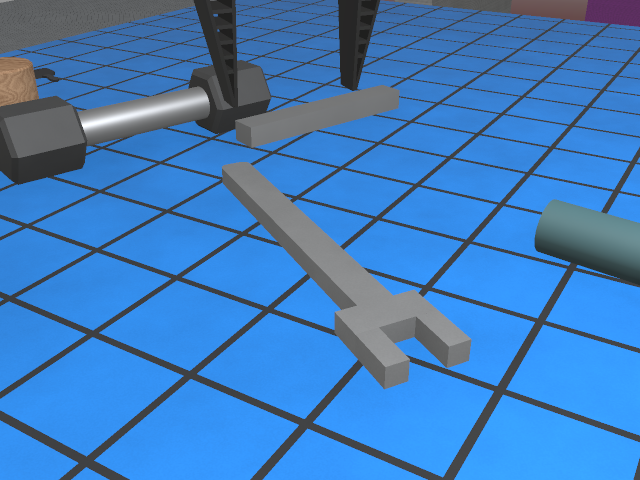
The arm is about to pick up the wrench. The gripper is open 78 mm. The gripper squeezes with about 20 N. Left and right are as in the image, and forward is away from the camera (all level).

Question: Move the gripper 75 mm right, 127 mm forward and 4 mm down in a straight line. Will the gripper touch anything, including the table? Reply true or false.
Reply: false
